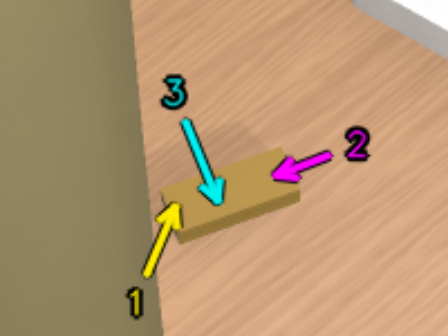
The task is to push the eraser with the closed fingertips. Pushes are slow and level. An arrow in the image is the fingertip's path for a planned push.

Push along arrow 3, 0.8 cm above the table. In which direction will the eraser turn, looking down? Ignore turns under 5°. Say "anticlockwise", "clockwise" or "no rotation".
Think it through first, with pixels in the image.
The push goes from [185, 122] to [218, 200].
In the image, it goes mostly down.
The center of mass is at [230, 195].
The push's line passes left of the center of mass.
Pushing down, left of the center of mass, turns it counterclockwise.
Answer: anticlockwise
